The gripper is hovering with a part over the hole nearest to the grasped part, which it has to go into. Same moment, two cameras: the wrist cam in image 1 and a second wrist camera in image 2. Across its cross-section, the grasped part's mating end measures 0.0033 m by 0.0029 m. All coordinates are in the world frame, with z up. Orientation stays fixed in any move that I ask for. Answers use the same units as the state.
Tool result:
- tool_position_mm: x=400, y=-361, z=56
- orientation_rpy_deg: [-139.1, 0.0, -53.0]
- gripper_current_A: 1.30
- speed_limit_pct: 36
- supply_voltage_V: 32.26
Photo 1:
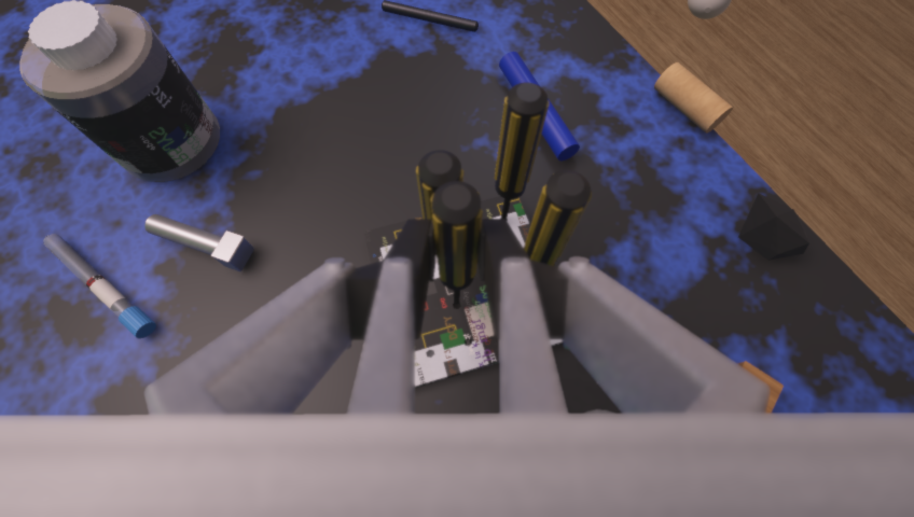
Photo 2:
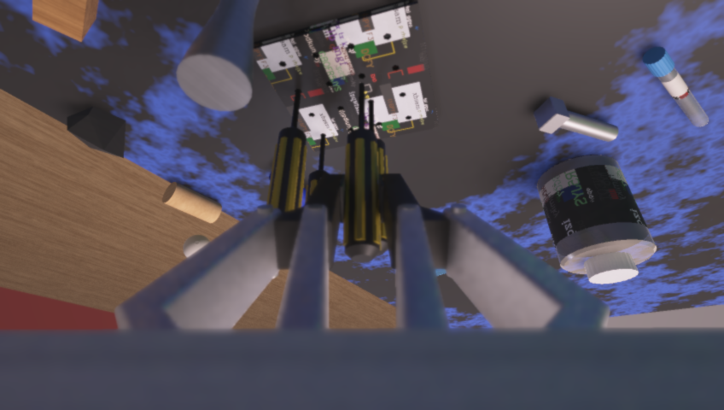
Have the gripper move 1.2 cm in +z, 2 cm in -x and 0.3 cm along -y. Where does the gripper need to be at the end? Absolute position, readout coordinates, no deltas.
x=380, y=-364, z=68
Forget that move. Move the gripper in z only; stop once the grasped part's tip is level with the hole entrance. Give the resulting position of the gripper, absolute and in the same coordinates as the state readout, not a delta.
x=400, y=-361, z=49
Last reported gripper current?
1.30 A
